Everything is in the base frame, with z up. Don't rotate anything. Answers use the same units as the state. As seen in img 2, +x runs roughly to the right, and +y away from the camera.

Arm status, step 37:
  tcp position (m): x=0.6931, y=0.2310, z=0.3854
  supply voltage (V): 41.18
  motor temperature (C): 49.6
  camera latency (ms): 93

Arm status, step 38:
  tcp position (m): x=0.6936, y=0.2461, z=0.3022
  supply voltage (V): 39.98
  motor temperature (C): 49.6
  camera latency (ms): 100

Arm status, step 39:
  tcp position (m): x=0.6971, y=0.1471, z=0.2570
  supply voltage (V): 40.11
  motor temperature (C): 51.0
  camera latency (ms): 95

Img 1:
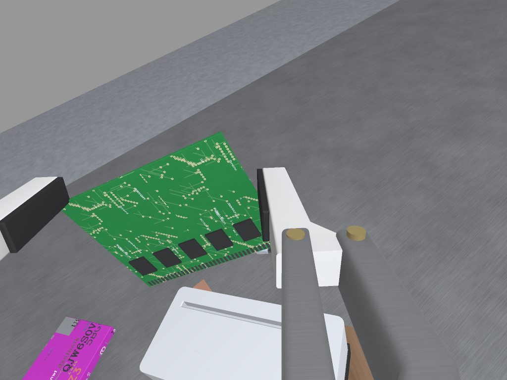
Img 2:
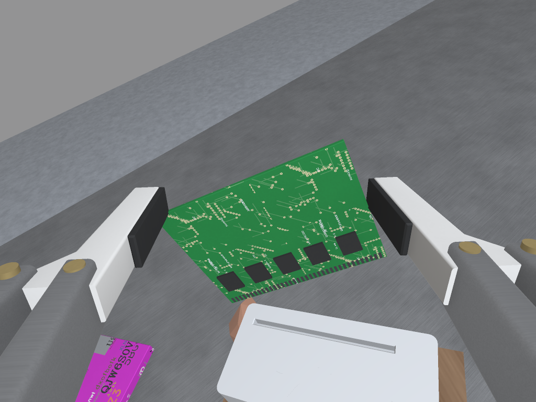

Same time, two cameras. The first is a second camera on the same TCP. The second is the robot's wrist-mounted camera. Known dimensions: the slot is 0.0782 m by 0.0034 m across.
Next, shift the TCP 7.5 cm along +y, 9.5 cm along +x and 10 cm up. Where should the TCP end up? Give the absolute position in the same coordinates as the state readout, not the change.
x=0.7921, y=0.2221, z=0.3570
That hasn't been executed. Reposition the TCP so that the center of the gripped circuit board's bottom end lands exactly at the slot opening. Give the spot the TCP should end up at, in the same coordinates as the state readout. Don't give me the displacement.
x=0.6959, y=0.1438, z=0.2104
